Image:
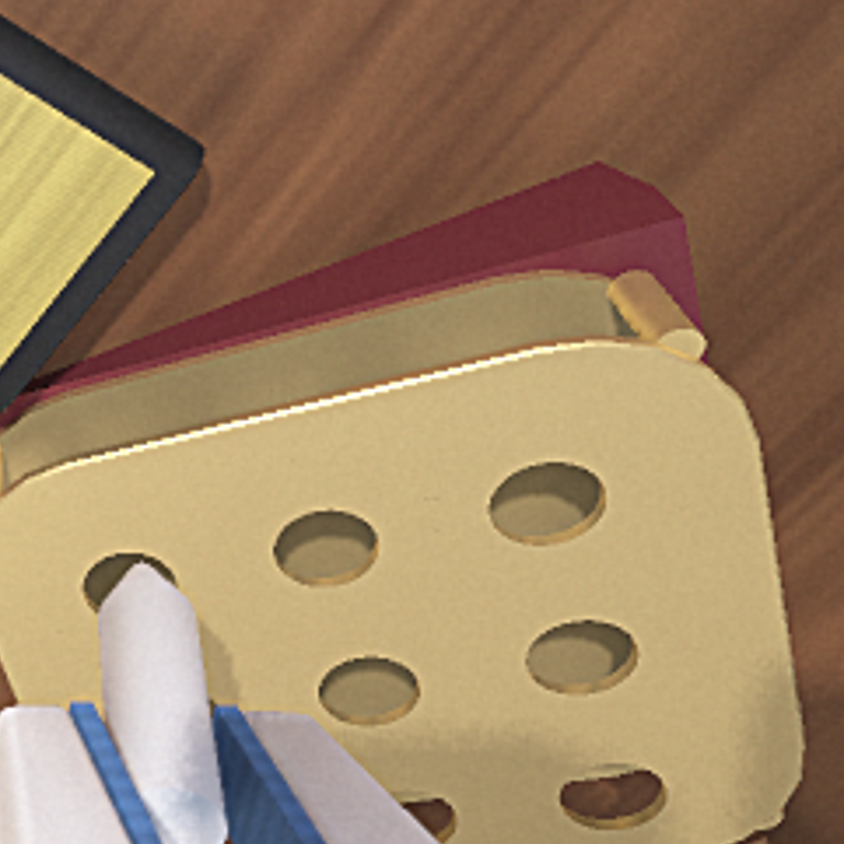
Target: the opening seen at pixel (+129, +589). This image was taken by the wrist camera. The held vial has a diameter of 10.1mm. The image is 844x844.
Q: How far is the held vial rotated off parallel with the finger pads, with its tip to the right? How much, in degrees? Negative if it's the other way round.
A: 13.8
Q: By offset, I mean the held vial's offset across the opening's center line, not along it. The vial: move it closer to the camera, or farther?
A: Farther
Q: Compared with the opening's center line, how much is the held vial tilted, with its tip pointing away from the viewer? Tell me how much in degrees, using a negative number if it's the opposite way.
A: 0.0
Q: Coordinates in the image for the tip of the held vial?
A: [141, 571]
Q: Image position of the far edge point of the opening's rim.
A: [133, 624]
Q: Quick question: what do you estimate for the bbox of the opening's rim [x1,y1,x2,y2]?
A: [82, 553, 177, 624]
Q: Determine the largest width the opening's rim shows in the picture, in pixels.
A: 95 px
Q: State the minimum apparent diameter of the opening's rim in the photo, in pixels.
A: 71 px
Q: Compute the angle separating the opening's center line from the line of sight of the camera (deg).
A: 36.4°
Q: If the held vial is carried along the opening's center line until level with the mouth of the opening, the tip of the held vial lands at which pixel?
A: [129, 448]
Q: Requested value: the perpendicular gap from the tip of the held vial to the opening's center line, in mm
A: 23 mm
